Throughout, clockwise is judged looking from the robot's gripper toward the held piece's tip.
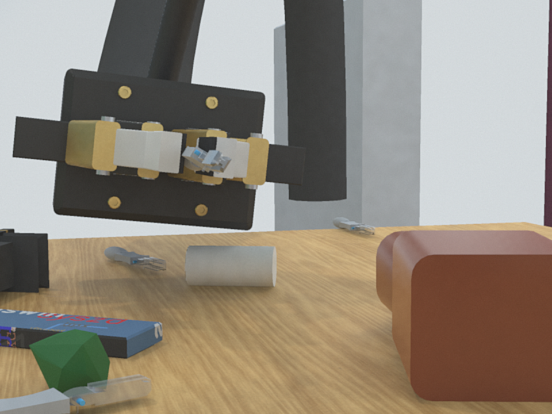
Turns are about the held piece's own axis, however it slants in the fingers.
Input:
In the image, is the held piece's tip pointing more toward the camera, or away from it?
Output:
toward

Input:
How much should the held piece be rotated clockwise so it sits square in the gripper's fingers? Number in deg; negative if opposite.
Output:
27

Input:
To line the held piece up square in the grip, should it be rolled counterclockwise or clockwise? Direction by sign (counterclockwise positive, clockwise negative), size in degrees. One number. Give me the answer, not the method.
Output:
-27
